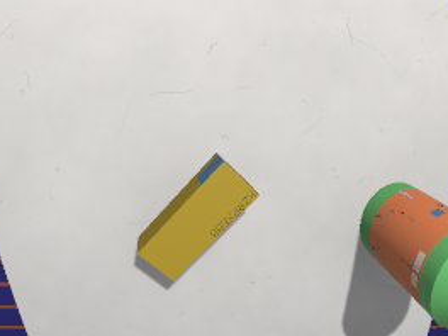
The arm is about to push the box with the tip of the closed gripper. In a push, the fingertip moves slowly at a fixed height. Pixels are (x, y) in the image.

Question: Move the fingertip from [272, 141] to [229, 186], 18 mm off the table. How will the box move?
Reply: It slides along with almost no turn.
